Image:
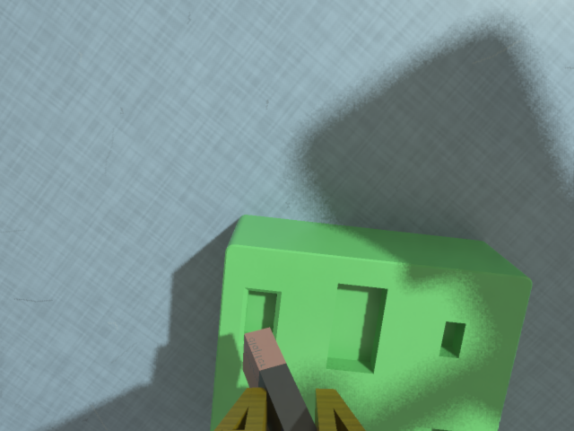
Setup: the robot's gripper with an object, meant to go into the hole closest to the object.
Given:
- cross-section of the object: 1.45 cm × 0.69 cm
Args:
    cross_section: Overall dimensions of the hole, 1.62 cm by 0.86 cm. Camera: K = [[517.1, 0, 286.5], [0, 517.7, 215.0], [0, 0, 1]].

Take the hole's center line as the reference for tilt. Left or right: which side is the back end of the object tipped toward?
Right
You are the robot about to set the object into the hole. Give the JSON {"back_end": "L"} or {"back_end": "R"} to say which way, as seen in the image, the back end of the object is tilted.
{"back_end": "R"}
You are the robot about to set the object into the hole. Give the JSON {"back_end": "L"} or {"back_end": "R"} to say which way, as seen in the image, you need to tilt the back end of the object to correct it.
{"back_end": "L"}
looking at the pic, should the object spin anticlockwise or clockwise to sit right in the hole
clockwise
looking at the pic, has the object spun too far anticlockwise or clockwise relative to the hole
anticlockwise
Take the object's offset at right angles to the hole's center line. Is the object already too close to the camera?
No
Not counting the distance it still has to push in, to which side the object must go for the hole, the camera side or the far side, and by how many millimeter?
To the camera side, 1 mm.
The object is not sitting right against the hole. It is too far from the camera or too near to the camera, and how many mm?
Too far from the camera, by 1 mm.
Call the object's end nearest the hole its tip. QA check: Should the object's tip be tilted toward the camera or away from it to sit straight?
The tip should be tilted 21.2° away from the camera.
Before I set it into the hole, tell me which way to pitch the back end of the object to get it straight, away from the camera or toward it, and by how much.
Toward the camera by 21.2°
